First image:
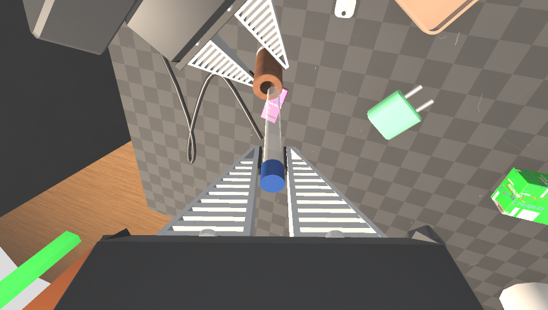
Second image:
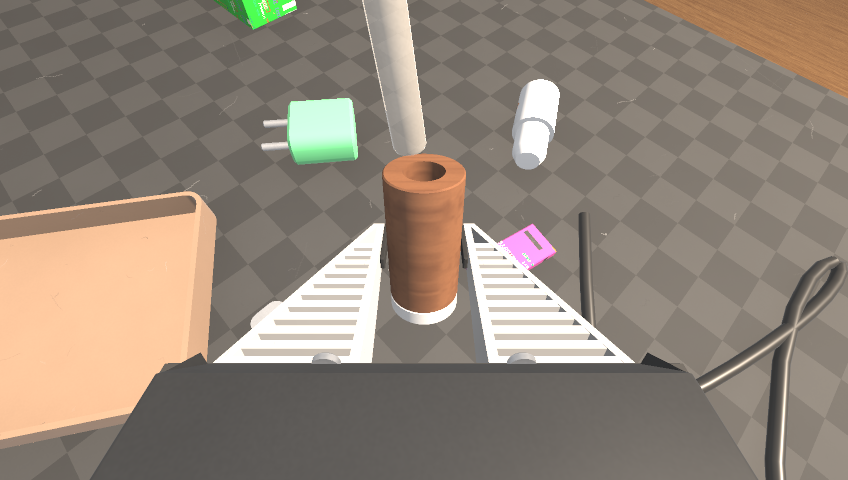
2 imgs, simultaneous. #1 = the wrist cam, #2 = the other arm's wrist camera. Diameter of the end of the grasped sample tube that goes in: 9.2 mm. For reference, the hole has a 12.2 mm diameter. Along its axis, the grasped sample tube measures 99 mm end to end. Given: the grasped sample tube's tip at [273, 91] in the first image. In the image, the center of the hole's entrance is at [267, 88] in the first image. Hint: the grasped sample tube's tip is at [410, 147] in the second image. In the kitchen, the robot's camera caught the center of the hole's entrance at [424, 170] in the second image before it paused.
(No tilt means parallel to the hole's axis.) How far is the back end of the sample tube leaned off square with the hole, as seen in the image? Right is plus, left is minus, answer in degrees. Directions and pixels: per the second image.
-7°
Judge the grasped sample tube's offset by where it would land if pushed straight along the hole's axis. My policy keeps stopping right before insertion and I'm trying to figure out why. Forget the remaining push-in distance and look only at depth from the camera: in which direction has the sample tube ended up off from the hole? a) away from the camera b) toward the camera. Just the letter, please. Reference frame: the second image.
a
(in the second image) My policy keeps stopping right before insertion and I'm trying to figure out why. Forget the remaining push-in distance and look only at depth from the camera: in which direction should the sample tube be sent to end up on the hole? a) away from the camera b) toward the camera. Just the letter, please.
b
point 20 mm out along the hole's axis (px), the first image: [266, 103]
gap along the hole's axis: 6 mm
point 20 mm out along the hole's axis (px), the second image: [424, 96]
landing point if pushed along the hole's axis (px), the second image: [410, 166]
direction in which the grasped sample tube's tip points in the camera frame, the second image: [0.13, 0.70, 0.70]
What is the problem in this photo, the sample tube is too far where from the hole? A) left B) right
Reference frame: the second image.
A
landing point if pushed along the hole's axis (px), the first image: [273, 87]
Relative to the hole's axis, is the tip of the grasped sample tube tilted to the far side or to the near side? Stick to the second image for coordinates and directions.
far side
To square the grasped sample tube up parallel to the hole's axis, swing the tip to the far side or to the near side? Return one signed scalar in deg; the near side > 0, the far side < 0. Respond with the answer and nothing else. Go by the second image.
8
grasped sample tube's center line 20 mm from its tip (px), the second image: [397, 73]
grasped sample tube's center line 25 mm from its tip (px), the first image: [273, 106]
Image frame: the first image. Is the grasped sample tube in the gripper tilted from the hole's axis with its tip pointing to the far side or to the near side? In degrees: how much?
11° to the far side
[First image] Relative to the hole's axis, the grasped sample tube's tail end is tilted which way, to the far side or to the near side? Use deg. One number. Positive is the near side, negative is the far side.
11
